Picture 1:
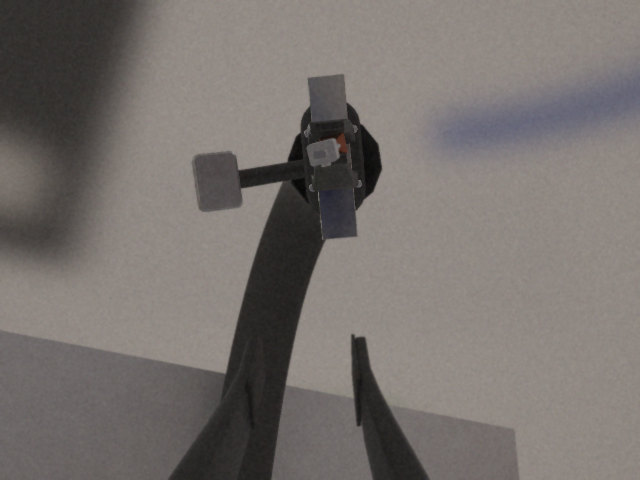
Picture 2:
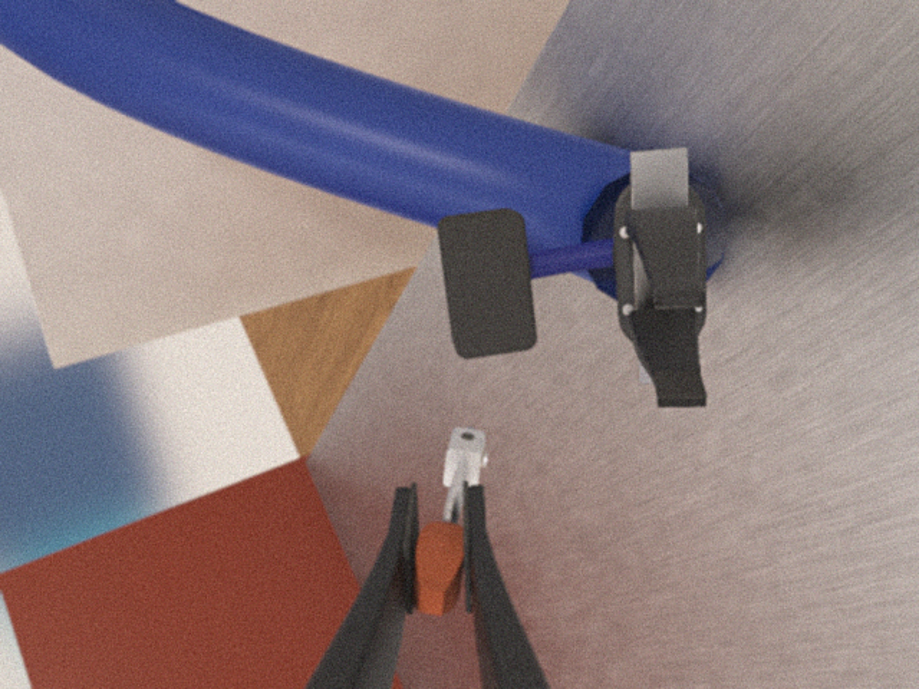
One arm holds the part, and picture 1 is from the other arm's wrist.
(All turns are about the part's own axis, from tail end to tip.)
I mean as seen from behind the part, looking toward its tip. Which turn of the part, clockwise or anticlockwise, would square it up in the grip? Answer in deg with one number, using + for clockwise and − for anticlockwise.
-8

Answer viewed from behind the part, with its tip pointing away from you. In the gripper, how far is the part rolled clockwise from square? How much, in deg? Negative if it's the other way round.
8

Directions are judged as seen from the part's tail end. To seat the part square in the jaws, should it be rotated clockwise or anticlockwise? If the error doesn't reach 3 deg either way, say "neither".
Anticlockwise
